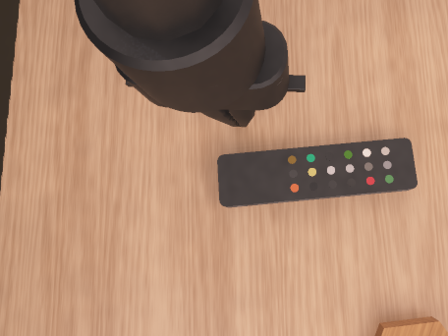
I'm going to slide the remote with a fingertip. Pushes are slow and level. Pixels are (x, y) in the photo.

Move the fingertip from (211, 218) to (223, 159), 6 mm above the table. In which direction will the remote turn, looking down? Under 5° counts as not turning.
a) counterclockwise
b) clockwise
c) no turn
b
